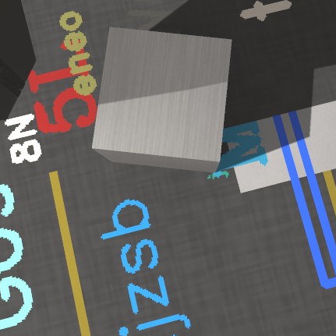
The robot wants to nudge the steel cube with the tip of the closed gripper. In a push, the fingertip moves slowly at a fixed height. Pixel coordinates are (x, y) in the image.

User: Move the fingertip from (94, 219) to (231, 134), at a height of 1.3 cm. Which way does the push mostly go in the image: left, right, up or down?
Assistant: right

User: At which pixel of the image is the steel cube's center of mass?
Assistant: (166, 105)

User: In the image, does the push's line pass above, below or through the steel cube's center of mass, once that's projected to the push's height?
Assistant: Below it

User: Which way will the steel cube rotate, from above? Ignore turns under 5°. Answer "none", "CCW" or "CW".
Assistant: CCW
